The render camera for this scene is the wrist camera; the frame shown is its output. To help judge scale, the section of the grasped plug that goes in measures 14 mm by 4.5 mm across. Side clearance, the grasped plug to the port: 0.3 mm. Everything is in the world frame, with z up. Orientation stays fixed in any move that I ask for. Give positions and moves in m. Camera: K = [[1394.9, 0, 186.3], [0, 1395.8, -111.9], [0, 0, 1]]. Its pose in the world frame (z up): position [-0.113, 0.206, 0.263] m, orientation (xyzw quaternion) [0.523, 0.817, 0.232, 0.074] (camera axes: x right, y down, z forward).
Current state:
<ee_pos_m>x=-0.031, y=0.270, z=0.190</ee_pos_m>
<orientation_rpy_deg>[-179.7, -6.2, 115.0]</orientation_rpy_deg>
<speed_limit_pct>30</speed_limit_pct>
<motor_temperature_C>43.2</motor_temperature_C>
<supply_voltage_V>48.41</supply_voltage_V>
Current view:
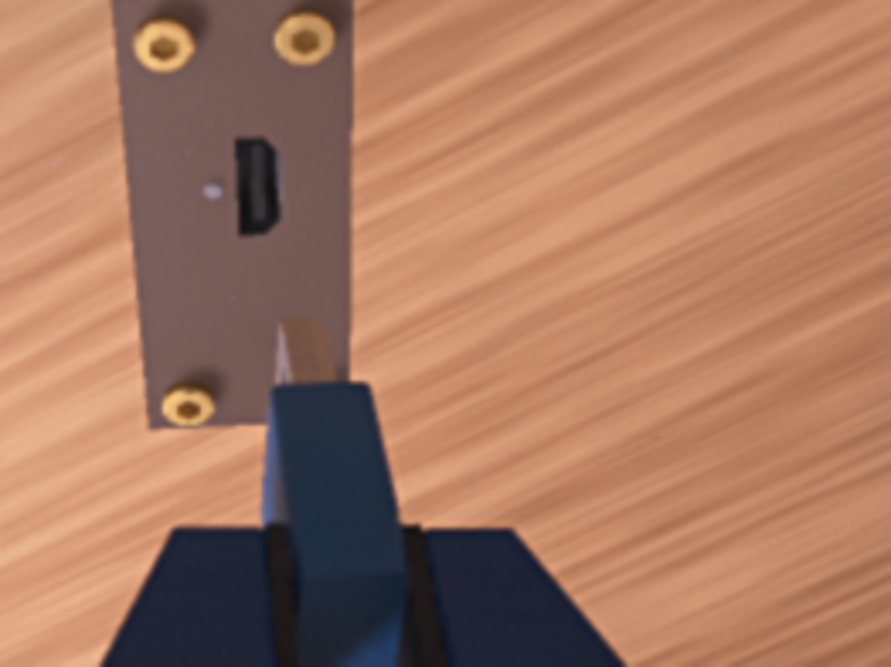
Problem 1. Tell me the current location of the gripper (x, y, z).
x=-0.031, y=0.270, z=0.190

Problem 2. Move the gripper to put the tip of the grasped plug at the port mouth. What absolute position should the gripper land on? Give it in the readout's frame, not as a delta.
x=-0.027, y=0.274, z=0.157

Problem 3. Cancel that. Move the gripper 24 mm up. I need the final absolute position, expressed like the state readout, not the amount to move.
x=-0.031, y=0.270, z=0.214

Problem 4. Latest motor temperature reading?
43.2 C
